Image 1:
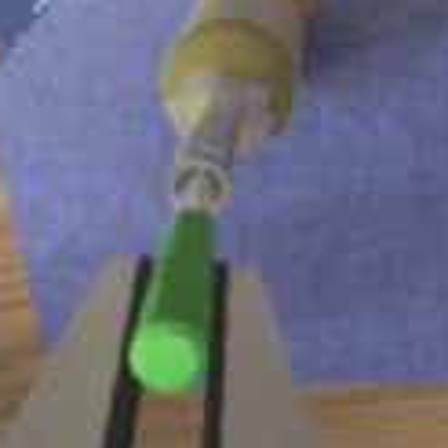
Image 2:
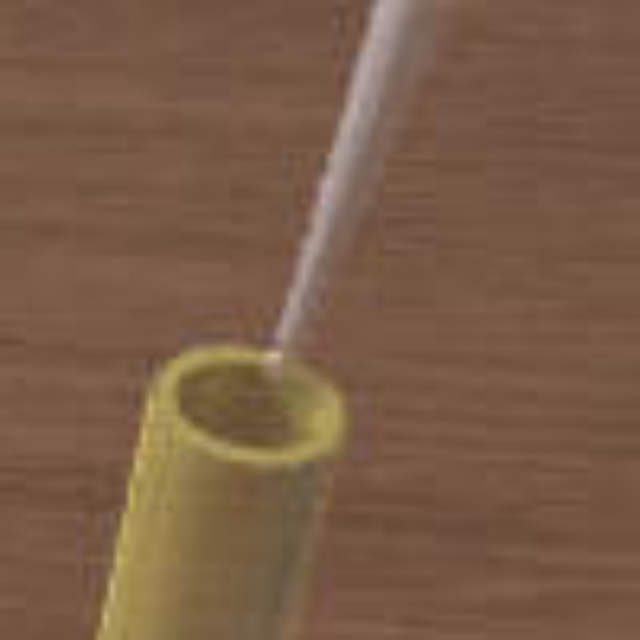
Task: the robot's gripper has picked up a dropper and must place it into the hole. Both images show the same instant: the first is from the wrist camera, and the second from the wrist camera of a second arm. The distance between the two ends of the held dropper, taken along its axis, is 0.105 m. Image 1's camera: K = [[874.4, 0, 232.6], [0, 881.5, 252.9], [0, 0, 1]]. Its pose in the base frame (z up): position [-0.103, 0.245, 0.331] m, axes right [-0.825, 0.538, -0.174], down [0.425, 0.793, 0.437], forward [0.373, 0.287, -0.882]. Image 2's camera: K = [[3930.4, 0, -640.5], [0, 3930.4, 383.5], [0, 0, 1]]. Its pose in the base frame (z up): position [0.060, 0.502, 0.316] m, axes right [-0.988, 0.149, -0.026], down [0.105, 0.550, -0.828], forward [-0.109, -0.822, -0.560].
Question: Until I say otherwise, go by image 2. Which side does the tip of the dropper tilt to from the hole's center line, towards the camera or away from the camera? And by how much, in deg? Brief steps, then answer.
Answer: Tip at (278, 373)
20 mm back along its center line: (371, 122)
If it were straight, that would be at (333, 138)
The difference has a component of 30.4 px away from the camera
At about 7.74 px/mm, that's 30.4 / 7.74 = 3.9 mm
Its tail end leans asin(3.9 / 20) = 11° that way, so its tip points towards the camera
Answer: towards, 11°

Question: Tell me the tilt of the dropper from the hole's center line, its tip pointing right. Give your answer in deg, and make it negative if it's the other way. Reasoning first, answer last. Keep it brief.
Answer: Tip at (278, 373)
20 mm back along its center line: (371, 122)
If it were straight, that would be at (333, 138)
The difference has a component of 33.6 px right
At about 15.05 px/mm, that's 33.6 / 15.05 = 2.2 mm
Its tail end leans asin(2.2 / 20) = 6° that way, so its tip points left
Answer: -6

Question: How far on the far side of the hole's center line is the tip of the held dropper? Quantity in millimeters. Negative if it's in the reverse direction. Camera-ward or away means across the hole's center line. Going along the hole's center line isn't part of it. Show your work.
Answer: Image 2: tip at (278, 373), hole at (248, 404)
Image 1: tip at (202, 171), hole at (197, 188)
Let g be the gap along the axis, d the offset away from image 2's camera, and s the offset to the right in image 2
s ≈ 1.6 mm
In image 2 it looks 2.6 mm out along the axis: 0.81 g + 0.58 d = 2.6
In image 1 it looks -3.8 mm out along the axis: 0.41 g - 0.83 d - 0.37 s = -3.8
Solving: g = 0.3 mm, d = 4.0 mm
Answer: +4.0

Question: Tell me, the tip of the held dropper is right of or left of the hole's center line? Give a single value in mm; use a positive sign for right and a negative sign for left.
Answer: +1.6

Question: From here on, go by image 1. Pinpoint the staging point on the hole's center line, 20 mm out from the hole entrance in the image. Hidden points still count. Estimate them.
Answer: (185, 229)

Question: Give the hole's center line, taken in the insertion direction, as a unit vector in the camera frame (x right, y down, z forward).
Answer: [0.09, -0.46, 0.88]

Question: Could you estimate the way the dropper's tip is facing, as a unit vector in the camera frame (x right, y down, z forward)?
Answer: [0.00, -0.27, 0.96]

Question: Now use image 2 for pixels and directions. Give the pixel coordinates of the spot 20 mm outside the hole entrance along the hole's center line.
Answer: (302, 168)

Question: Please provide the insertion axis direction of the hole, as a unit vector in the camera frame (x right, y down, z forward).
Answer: [-0.04, 0.80, 0.60]

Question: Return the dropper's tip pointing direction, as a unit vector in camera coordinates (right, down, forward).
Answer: [-0.21, 0.86, 0.46]

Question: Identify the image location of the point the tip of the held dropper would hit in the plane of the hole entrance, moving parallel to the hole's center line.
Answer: (278, 377)

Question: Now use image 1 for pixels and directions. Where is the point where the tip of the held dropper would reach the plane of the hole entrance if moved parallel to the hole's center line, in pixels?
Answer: (202, 170)
